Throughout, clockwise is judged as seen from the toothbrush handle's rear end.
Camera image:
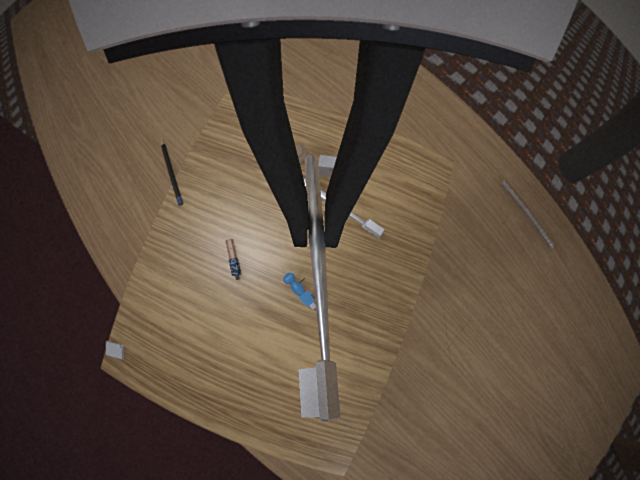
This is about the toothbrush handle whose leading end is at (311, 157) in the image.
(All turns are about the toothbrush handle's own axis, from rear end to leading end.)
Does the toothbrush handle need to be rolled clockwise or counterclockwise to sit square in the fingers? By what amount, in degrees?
clockwise, 30°

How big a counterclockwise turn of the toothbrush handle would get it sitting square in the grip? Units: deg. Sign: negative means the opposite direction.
-30
